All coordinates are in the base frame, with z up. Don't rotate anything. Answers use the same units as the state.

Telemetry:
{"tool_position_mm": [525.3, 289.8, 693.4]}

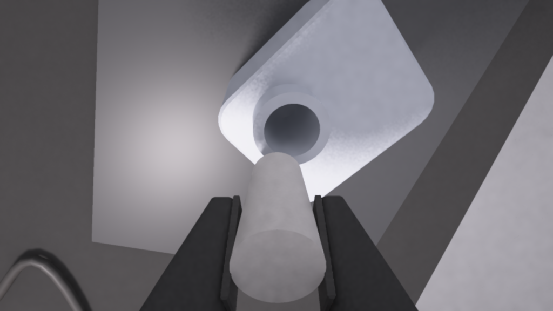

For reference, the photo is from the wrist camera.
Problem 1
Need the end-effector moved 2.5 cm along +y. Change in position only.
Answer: [0.0, 25.0, 0.0]
